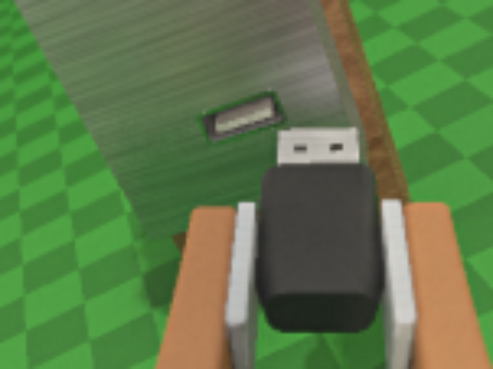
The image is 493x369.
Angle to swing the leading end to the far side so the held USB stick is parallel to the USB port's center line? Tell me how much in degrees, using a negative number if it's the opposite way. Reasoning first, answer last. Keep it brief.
If it were straight, the held USB stick would be seen about 31° from end-on
It's seen about 32° from end-on
Its tail end leans 32 - 31 = 1° to the far side, so its leading end points to the near side
Answer: +1

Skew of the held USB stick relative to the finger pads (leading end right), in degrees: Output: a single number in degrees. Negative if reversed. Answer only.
0

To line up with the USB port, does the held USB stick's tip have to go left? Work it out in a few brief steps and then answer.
Leading end at [318, 140], USB port at [241, 118]
Gap along the axis ≈ 5.9 mm
Pushed straight in, it lands at [318, 121]
Its miss has a component of 76.8 px right
Scale that way ≈ 6.22 px/mm
Offset = 76.8 / 6.22 = 12.3 mm
Answer: Yes

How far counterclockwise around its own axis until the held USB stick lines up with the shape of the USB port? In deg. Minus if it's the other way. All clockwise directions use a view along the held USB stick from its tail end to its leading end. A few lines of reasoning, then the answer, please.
Across its leading end, its midline runs from [279, 141] to [357, 139]
Matched to the USB port, that would run from [281, 151] to [355, 129]
So it's rolled about 18° clockwise
Answer: +18
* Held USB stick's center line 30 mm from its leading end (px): [319, 264]
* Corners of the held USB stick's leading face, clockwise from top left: [278, 129], [357, 127], [356, 152], [279, 154]
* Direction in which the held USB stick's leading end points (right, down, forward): [0.06, -0.65, 0.76]
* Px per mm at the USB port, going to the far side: 5.5
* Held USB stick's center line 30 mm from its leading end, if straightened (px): [317, 261]
